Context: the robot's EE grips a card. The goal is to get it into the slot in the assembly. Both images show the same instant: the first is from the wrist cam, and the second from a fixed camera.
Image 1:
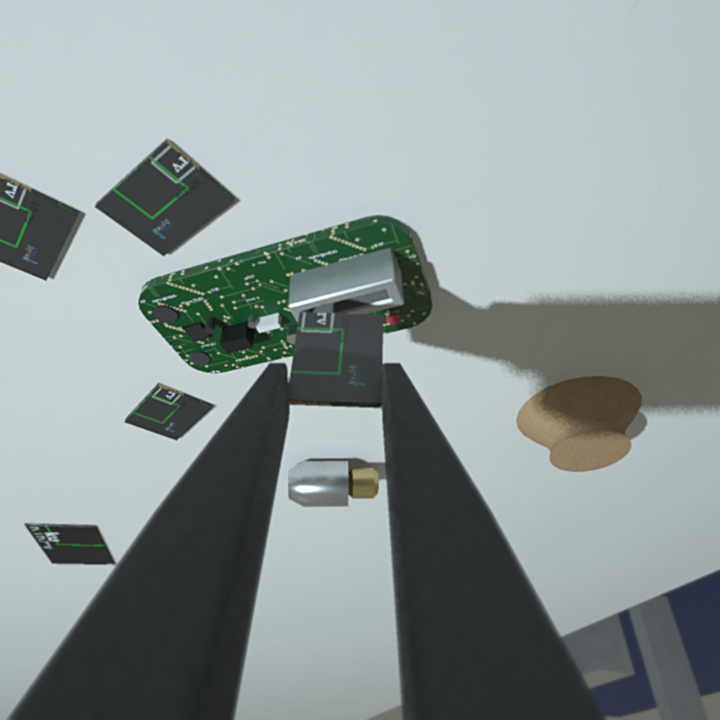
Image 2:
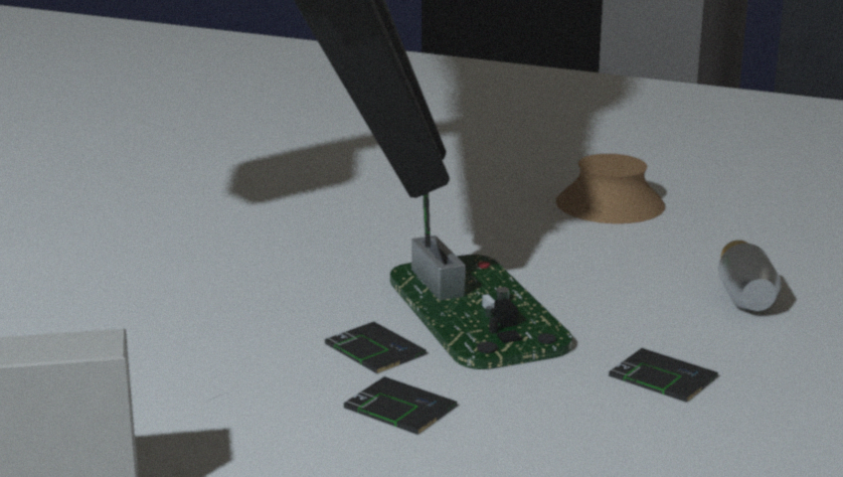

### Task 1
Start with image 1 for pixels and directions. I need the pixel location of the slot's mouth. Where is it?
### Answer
(346, 305)
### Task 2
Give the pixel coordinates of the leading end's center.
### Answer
(341, 315)
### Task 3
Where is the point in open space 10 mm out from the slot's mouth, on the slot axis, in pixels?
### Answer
(346, 330)
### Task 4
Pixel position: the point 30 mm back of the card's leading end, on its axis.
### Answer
(334, 398)
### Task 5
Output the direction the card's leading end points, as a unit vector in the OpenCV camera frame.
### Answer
[0.04, -0.74, 0.67]
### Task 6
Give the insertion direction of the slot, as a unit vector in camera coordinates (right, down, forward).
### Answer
[-0.02, -0.77, 0.63]
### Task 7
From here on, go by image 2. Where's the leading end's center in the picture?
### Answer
(427, 234)
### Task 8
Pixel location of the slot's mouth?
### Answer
(437, 251)
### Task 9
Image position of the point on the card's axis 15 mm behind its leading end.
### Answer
(426, 200)
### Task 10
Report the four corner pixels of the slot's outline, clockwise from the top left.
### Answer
(421, 240), (431, 238), (454, 262), (444, 264)
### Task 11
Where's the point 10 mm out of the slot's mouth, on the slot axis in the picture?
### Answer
(438, 228)
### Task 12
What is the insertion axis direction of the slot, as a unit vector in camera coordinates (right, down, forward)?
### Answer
[0.00, 0.92, 0.39]
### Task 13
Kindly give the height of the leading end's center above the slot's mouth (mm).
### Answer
8 mm
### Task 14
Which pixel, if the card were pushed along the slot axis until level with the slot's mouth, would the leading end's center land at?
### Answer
(427, 252)
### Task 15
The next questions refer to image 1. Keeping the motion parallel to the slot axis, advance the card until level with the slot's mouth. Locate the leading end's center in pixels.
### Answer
(341, 295)
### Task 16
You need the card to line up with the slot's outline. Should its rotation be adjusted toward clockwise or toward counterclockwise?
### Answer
It should be adjusted toward counterclockwise.
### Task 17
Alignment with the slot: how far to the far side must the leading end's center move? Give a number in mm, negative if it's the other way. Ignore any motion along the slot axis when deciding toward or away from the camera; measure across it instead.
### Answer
4
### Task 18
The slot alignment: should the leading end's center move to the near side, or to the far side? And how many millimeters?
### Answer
Far side, 4 mm
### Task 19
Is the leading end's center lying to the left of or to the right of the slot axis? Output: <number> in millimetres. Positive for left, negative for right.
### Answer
1
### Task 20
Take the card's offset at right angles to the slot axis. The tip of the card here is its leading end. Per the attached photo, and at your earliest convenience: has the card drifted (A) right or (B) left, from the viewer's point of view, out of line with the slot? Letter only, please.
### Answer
B
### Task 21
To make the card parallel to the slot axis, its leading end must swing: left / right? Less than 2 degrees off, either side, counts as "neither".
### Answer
Left
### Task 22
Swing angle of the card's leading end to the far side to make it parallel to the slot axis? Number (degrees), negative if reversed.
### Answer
-2
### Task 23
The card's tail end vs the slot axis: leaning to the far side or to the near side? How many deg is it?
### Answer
Near side, 2 degrees
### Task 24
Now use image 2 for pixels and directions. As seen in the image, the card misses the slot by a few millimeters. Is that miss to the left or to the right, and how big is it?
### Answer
To the left, 4 mm
